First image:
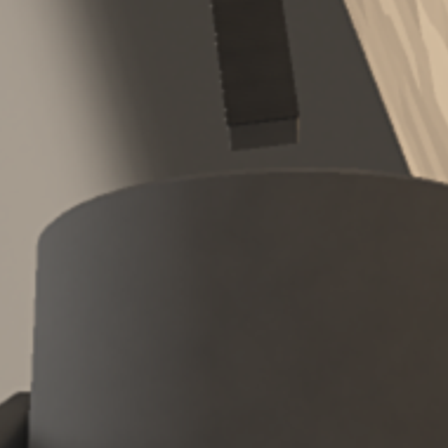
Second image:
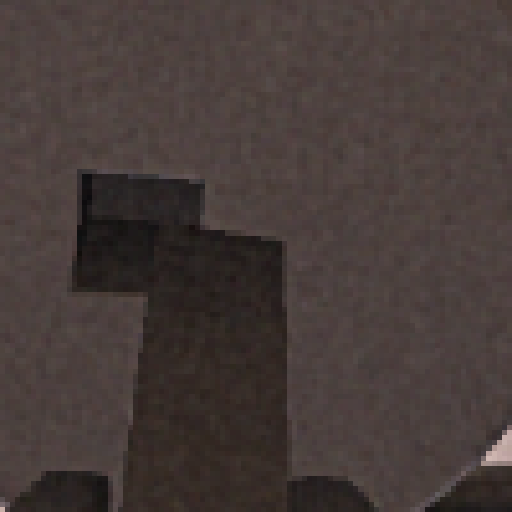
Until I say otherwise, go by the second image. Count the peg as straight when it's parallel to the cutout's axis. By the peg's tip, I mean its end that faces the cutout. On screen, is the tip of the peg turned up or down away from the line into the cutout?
up
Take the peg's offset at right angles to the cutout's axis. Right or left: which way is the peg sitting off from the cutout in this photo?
right
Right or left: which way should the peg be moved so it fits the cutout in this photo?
left
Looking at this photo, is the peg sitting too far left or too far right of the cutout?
It's sitting too far right.
